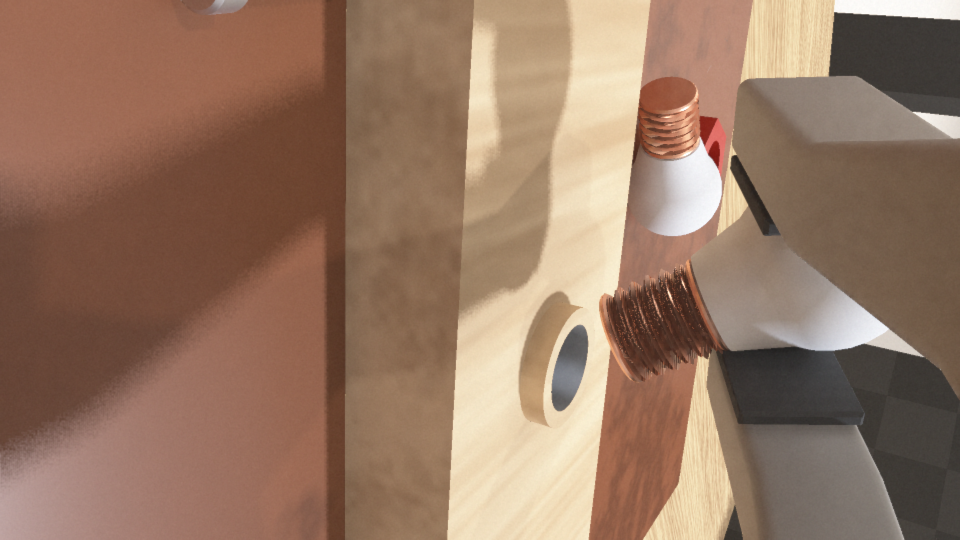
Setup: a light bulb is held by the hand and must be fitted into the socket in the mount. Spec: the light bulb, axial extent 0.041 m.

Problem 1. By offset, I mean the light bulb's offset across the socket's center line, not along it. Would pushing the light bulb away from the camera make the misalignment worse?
No
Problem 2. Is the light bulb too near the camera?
Yes
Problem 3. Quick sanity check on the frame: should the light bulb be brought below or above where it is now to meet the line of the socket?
Below
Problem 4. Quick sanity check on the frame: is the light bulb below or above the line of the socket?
Above
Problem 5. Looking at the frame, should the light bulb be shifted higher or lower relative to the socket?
Lower
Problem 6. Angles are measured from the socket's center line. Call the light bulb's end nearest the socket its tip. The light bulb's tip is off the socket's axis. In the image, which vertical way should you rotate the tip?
Up
